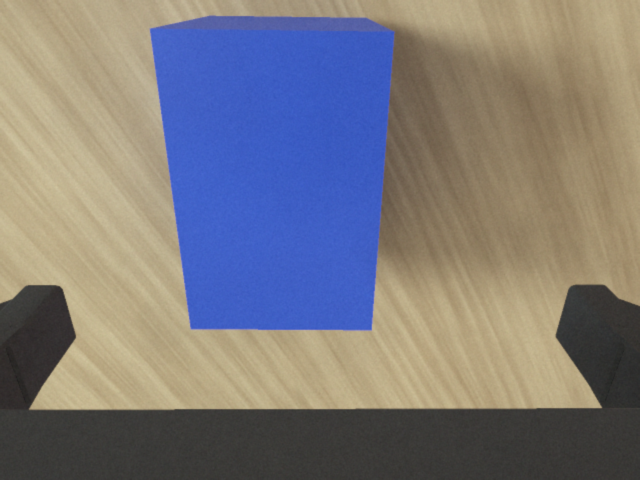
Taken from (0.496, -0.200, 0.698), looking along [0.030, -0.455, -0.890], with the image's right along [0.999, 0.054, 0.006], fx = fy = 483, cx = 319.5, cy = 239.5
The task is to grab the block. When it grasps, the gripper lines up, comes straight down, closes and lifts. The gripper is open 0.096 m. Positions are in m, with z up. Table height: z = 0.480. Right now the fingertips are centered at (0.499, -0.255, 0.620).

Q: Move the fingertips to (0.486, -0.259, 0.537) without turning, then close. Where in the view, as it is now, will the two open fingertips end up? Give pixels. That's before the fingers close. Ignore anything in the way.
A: (143, 181) and (416, 181)

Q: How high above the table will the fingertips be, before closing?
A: 0.057 m

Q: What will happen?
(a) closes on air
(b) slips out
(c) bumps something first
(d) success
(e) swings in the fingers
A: d

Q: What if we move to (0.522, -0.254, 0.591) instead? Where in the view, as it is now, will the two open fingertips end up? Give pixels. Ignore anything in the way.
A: (216, 242) and (600, 242)

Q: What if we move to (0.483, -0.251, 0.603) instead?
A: (31, 249) and (464, 248)
